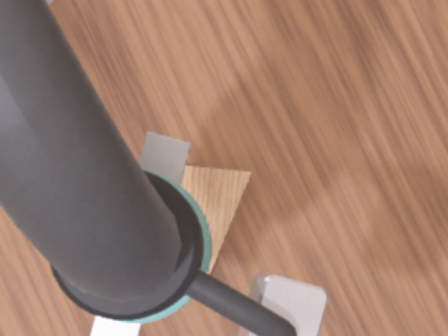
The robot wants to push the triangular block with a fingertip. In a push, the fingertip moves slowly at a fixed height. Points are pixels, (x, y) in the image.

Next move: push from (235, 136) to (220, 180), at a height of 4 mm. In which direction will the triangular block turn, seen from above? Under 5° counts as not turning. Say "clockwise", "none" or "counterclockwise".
none
